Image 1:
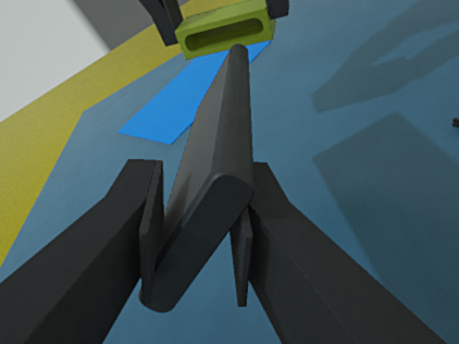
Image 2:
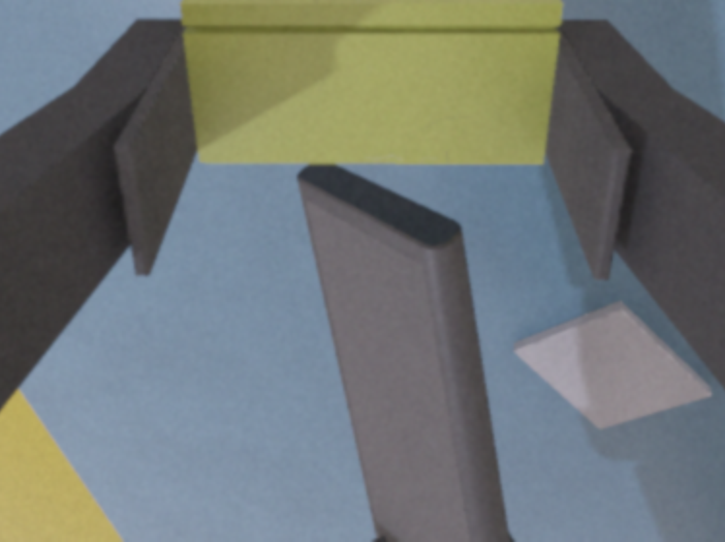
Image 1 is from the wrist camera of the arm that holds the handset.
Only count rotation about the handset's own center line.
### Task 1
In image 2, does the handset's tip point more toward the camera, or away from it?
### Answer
Toward

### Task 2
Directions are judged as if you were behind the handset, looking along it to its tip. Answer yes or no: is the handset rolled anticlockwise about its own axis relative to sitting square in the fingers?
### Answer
No

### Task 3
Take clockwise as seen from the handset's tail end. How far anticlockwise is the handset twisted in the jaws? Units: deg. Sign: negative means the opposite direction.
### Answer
-26

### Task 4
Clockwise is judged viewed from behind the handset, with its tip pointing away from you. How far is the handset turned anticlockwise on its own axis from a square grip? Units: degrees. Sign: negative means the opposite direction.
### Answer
-26

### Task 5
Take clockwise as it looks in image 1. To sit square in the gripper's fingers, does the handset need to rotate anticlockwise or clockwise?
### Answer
Anticlockwise

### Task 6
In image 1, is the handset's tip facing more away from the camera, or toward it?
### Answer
Away
